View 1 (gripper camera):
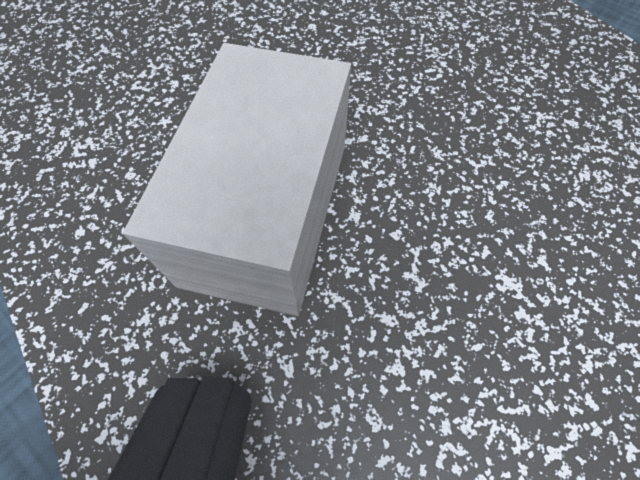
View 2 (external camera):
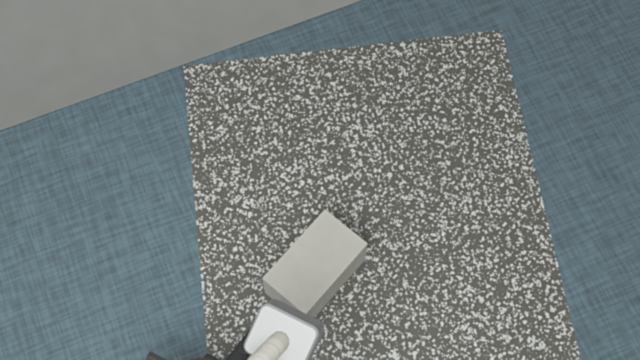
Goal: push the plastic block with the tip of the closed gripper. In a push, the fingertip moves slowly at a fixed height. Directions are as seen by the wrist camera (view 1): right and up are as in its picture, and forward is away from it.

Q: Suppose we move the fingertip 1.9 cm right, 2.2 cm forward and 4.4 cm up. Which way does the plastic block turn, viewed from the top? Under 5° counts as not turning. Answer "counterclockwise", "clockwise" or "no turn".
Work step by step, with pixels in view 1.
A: The push goes from (203, 398) to (280, 239).
In view 1, it goes mostly up.
The center of mass is at (260, 179). Projected to the push's height, it's at (263, 187).
The push's line passes right of the center of mass.
Pushing up, right of the center of mass, turns it counterclockwise.
Answer: counterclockwise

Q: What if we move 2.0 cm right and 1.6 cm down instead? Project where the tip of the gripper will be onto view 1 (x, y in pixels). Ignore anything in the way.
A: (276, 456)

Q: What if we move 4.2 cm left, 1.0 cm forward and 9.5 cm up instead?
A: (75, 69)

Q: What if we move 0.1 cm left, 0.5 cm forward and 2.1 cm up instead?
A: (205, 318)
